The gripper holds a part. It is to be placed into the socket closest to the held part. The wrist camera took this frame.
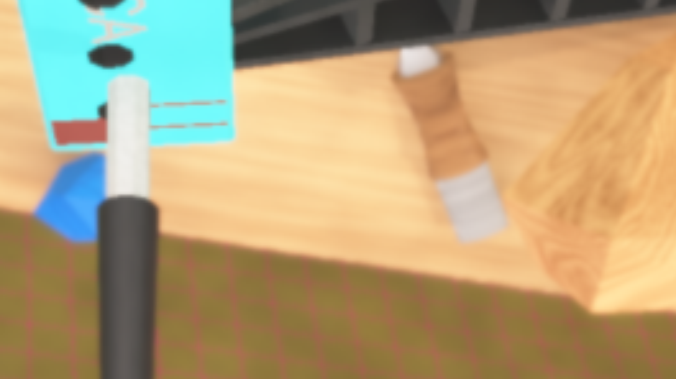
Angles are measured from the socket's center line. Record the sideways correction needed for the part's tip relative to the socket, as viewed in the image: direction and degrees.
Left, 2°
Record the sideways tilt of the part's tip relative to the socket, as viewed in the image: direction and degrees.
Right, 2°
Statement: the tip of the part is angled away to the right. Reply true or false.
true
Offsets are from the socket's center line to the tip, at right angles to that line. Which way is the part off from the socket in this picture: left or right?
right
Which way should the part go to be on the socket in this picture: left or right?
left
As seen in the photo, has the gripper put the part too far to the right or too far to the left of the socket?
It has put it too far to the right.
